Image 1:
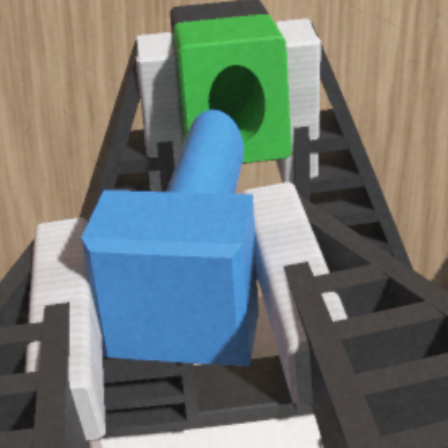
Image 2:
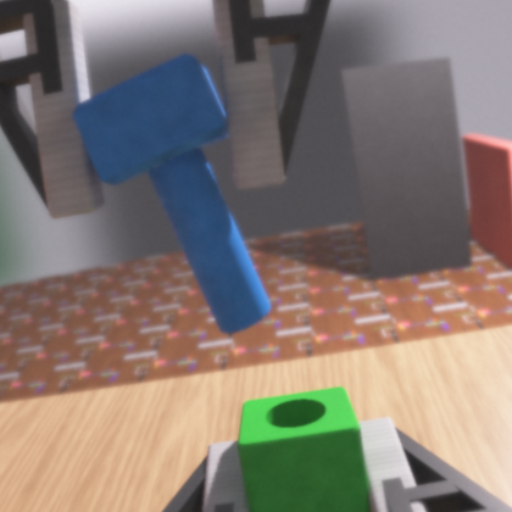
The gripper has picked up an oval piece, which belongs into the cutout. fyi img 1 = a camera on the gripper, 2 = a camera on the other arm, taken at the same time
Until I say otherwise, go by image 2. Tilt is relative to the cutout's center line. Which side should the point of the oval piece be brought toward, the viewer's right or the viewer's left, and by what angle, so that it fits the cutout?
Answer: The viewer's left, 15°
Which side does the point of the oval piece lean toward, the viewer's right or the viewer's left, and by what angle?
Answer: The viewer's right, 15°
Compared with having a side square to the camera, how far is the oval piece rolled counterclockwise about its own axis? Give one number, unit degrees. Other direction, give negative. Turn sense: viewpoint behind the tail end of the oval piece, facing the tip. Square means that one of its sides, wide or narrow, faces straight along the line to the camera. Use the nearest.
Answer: -7
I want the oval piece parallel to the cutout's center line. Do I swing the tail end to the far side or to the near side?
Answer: Far side
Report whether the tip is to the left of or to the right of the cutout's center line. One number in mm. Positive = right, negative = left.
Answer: -4.8
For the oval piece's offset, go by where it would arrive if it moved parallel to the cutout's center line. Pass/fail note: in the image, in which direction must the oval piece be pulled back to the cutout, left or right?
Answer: Right
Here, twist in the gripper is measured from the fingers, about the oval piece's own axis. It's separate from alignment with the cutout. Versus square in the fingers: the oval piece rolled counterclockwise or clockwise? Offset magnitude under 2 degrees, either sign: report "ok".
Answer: Clockwise
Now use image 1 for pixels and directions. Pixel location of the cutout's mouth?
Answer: [236, 104]
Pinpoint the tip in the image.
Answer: [215, 147]
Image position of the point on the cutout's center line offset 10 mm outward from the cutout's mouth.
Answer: [246, 129]
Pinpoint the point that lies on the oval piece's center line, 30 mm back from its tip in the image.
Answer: [174, 284]
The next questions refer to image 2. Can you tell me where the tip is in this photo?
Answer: [245, 318]
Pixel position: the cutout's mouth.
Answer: [295, 412]
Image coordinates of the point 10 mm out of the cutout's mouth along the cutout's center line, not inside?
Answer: [285, 344]
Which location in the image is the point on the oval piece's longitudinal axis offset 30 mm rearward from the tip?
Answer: [154, 113]
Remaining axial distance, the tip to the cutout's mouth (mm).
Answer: 14.4 mm
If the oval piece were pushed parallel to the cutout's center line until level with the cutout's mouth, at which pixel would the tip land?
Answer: [262, 418]
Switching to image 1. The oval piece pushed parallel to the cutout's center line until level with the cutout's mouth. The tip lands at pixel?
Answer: [205, 109]
